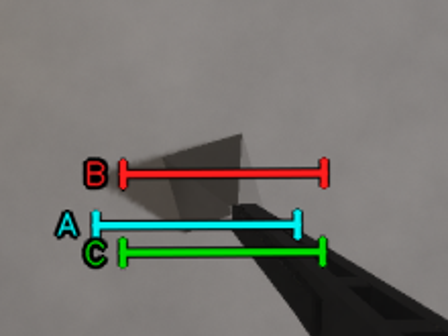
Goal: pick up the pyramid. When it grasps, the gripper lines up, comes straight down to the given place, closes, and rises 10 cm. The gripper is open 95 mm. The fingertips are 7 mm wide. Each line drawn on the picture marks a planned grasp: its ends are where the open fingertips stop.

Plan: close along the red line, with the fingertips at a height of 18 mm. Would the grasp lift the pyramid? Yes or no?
No
